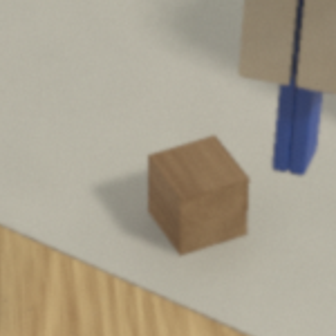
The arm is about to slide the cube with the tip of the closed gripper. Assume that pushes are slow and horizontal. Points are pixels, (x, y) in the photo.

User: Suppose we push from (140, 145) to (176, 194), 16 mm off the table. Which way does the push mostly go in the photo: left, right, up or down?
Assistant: down

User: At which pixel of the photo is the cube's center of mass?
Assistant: (197, 195)

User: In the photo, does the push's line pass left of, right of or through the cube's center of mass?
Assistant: Left of it

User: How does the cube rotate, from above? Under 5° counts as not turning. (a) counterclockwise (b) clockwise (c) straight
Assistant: a
